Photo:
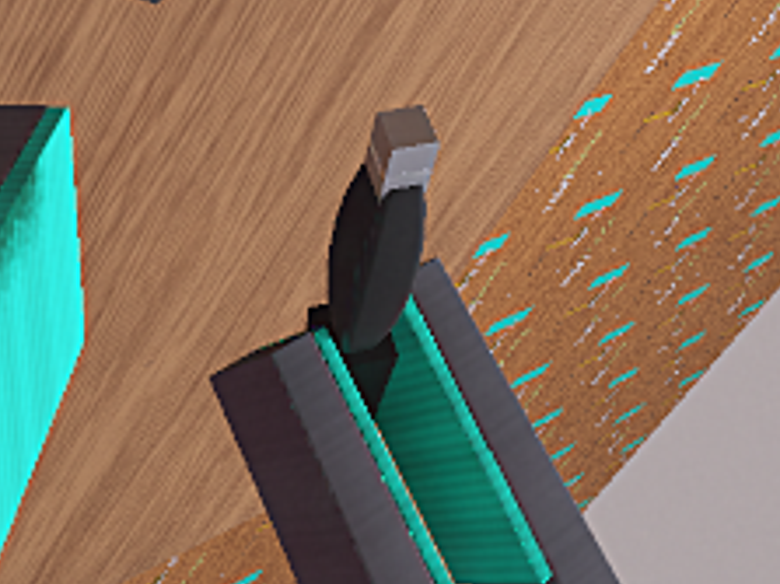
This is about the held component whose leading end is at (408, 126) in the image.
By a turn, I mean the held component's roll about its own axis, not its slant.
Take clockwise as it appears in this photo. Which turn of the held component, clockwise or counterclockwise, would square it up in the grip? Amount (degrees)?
Counterclockwise, 18.9°
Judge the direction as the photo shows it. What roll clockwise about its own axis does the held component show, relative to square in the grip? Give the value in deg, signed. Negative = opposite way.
18.9
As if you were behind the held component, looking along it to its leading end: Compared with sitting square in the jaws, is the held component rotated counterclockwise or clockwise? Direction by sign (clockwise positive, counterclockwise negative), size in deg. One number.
-18.9
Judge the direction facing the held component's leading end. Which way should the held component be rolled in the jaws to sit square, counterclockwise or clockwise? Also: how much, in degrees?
Counterclockwise, 18.9°
